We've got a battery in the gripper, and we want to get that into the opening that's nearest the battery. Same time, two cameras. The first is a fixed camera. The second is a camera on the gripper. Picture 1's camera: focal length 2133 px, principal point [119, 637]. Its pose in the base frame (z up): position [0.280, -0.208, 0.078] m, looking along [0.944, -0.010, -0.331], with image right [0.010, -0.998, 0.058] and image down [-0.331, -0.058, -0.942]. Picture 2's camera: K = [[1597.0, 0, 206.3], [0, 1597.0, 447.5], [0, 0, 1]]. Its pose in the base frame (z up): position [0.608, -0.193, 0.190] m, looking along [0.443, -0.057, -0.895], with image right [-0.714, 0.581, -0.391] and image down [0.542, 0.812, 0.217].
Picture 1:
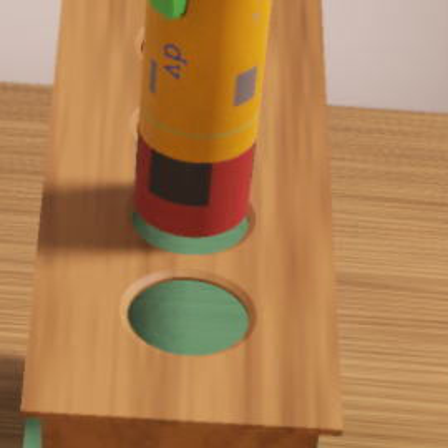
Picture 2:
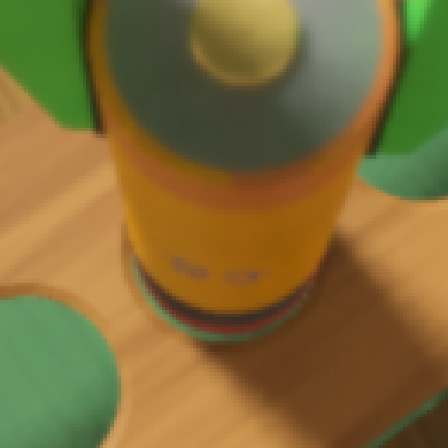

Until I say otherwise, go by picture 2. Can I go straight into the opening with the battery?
Yes. It's lined up and straight, so guide it straight in.
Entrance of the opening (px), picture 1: [190, 215]
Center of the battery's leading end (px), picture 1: [190, 203]
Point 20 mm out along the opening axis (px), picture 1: [198, 123]
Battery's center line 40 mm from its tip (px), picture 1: [207, 9]
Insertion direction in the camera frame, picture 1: [-0.05, 0.67, 0.75]
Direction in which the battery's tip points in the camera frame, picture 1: [-0.05, 0.67, 0.75]
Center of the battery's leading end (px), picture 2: [227, 242]
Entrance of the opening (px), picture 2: [225, 247]
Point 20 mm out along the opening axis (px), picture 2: [228, 208]
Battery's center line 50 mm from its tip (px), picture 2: [237, 117]
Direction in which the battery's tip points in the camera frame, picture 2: [0.00, 0.07, 1.00]
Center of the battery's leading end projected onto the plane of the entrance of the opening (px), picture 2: [227, 247]
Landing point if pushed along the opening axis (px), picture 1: [189, 215]
